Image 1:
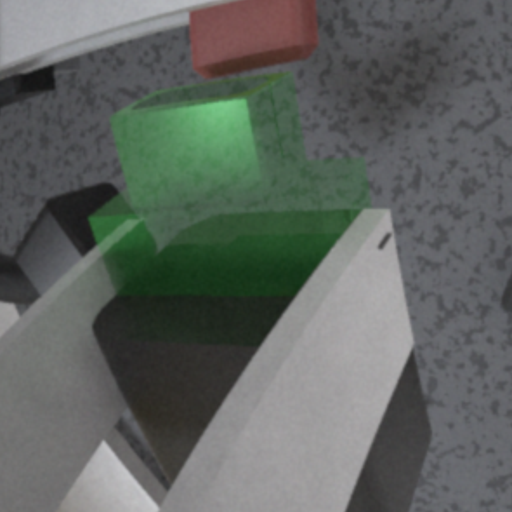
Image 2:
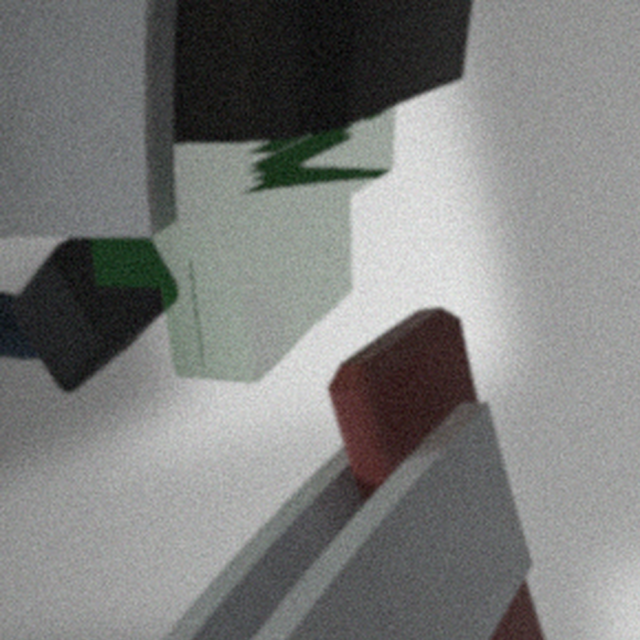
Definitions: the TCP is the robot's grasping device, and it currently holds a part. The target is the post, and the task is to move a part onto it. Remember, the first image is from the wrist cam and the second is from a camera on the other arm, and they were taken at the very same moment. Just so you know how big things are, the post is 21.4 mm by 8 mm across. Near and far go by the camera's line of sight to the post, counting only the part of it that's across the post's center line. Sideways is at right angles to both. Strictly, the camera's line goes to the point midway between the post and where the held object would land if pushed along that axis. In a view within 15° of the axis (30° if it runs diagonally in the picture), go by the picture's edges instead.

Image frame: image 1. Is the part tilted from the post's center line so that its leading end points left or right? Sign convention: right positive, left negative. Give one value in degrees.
-4
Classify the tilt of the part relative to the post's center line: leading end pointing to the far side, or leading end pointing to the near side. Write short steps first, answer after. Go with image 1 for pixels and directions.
If it were straight, the part would be seen about 86° from end-on
It's seen about 100° from end-on
Its tail end leans 100 - 86 = 14° to the far side, so its leading end points to the near side
Answer: near side
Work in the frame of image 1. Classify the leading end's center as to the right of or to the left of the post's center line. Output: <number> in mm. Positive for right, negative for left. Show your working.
Leading end at [197, 92], post at [255, 68]
Gap along the axis ≈ 3.0 mm
Pushed straight on, it lands at [195, 70]
Its miss has a component of 60.0 px left
Scale that way ≈ 6.52 px/mm
Offset = 60.0 / 6.52 = 9.2 mm
Answer: -9.2
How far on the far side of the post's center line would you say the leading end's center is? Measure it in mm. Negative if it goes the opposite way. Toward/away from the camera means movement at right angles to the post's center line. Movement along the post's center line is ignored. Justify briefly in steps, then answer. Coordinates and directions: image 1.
Image 1: leading end at [197, 92], post at [255, 68]
Image 2: leading end at [268, 329], post at [393, 333]
Let g be the gap along the axis, d the offset away from image 1's camera, and s the offset to the right in image 1
s ≈ -9.2 mm
In image 1 it looks 1.7 mm out along the axis: 1.0 g + 0.08 d = 1.7
In image 2 it looks -15.1 mm across the axis (right is positive): 0.46 d + 0.89 s = -15.1
Solving: g = 2.9 mm, d = -15.0 mm
Answer: -15.0
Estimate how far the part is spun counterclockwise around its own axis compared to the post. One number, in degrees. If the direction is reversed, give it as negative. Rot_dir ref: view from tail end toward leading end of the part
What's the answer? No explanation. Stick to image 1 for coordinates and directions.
9
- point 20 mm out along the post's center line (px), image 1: [270, 191]
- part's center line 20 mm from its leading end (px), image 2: [259, 161]
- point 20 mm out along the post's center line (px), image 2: [360, 156]
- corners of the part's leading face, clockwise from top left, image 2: [172, 376], [278, 284], [355, 290], [257, 385]
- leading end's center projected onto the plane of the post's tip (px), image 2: [275, 352]
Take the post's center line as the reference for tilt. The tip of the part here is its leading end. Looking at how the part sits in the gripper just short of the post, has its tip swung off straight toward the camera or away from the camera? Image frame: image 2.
Its tip has swung 11° away from the camera.
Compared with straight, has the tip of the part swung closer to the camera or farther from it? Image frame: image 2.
farther
